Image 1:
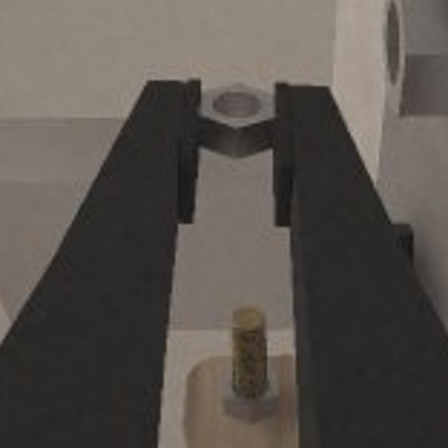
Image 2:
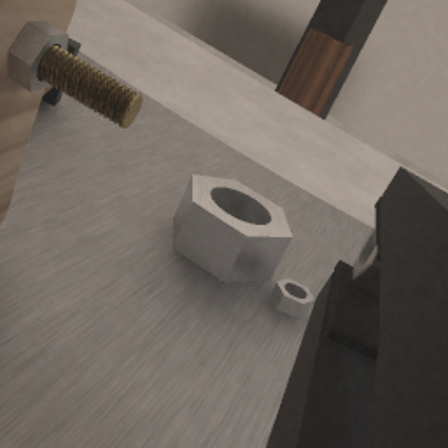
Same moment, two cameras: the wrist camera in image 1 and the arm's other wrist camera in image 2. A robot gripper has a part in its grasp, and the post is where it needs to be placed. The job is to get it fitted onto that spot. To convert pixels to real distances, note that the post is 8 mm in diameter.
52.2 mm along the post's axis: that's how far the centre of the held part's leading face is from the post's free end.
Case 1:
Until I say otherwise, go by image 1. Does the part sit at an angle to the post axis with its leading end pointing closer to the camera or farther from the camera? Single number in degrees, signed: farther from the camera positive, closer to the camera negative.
3

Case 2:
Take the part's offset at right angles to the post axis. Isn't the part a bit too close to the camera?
Yes

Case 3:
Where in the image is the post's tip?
(247, 317)

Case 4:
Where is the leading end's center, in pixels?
(236, 136)

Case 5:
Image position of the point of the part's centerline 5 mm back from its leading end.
(237, 113)

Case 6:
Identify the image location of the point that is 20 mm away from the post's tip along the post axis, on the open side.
(245, 246)

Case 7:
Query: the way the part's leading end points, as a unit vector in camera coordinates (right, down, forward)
[-0.05, 0.89, 0.44]

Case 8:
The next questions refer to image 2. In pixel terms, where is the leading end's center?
(369, 246)

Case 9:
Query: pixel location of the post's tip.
(133, 112)

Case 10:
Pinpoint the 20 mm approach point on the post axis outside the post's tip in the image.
(220, 159)

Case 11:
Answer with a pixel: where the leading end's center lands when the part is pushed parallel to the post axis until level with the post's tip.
(117, 116)

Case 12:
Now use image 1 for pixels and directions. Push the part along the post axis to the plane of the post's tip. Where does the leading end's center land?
(243, 346)

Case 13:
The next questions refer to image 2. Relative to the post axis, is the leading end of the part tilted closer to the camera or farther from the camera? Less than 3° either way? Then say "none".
none

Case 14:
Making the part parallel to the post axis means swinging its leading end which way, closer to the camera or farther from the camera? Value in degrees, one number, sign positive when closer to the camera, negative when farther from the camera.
2
